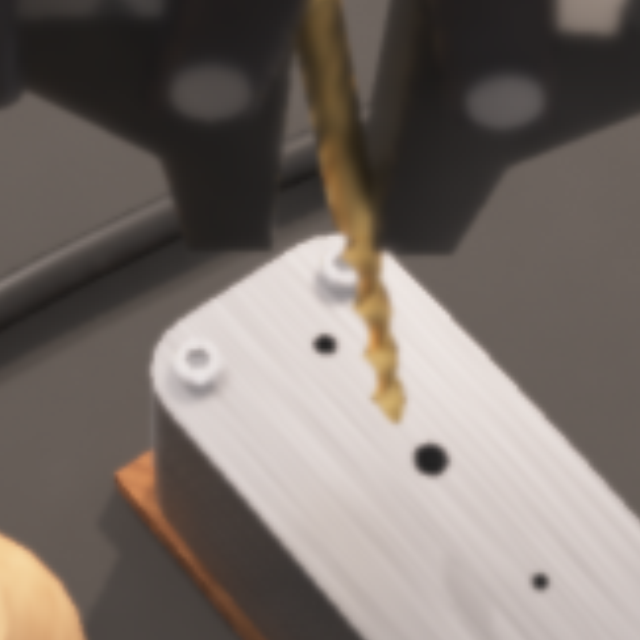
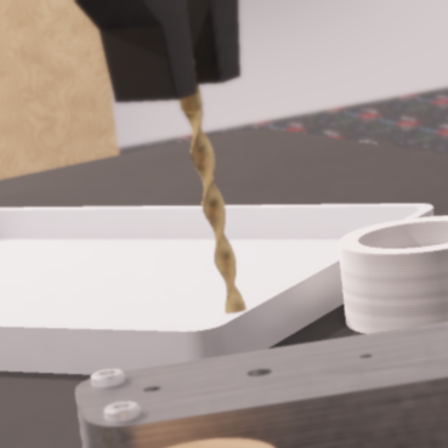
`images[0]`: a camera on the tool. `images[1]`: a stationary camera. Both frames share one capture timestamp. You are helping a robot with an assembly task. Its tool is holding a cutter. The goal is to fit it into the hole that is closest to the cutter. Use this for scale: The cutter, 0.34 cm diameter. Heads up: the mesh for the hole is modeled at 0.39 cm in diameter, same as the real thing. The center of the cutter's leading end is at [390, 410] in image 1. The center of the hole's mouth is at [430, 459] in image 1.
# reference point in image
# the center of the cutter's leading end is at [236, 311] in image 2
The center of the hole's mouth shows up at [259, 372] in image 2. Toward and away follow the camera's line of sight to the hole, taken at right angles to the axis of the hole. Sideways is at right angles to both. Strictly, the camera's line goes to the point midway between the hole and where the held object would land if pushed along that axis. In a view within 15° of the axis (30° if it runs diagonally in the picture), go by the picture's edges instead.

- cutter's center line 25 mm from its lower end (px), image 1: [366, 274]
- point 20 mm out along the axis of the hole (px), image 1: [467, 363]
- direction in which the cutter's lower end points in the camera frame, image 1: [0.21, 0.31, 0.93]
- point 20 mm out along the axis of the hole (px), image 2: [245, 246]
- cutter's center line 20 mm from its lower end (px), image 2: [209, 190]
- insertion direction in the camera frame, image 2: [0.13, 0.96, 0.25]
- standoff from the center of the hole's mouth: 11 mm
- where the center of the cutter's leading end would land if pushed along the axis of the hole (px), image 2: [244, 383]
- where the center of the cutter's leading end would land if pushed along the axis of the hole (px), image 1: [374, 462]

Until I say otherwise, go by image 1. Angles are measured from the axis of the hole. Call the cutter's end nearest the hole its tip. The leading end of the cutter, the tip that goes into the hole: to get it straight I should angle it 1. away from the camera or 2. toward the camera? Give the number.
2

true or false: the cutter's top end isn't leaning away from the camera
true

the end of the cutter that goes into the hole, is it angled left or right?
right

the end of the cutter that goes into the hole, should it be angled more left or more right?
left

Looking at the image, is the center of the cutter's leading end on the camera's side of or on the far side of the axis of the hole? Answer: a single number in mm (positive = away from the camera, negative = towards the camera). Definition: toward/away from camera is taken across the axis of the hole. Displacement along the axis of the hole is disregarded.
-2
